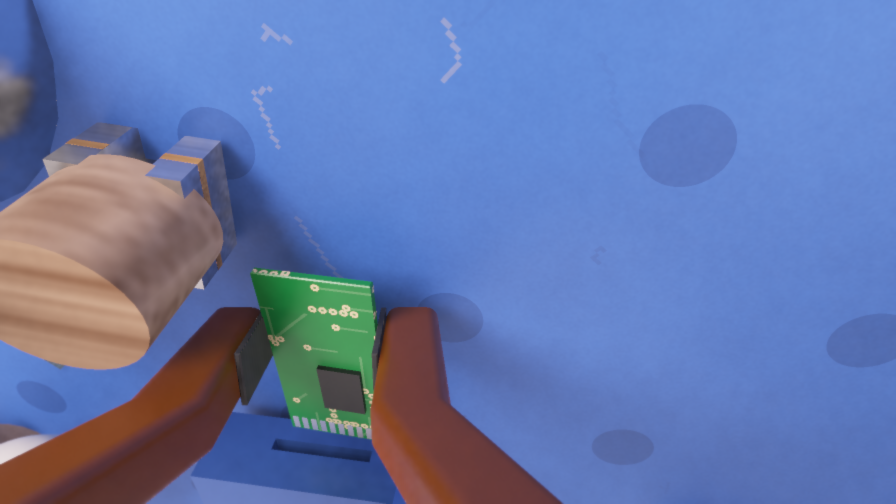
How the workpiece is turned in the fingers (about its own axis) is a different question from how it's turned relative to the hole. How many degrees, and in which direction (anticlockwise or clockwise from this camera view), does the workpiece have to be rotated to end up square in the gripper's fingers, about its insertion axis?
11°, anticlockwise
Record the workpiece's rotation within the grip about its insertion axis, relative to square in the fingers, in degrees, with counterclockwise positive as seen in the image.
-11°
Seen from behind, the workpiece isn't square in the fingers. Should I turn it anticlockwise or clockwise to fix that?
anticlockwise
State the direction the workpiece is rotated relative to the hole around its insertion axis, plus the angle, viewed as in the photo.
clockwise, 3°
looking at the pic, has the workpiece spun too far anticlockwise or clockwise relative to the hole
clockwise
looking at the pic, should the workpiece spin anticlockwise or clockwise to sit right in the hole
anticlockwise
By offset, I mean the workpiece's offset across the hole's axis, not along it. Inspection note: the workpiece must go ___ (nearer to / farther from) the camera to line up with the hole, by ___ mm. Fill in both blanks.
Farther from, 2 mm
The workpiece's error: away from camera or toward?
Toward the camera.
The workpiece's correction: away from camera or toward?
Away from the camera.
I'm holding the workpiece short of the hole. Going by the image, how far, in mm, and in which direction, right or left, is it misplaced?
5 mm, right
